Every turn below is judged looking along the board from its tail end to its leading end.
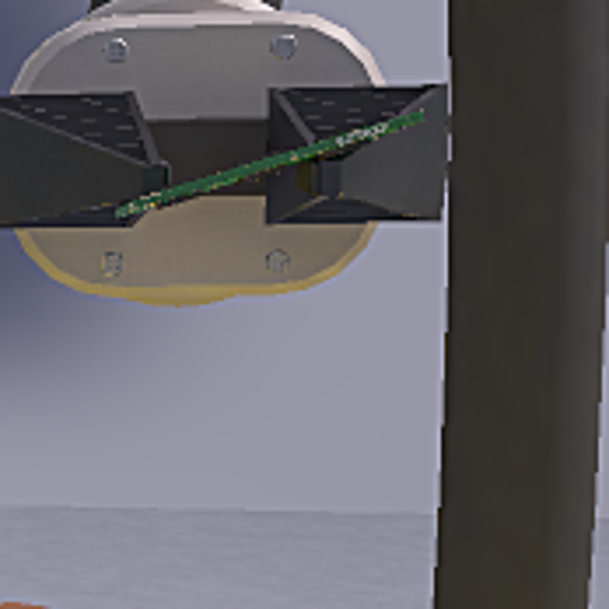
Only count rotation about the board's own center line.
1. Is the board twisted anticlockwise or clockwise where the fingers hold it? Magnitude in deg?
16.8 degrees clockwise
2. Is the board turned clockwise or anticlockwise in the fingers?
Clockwise
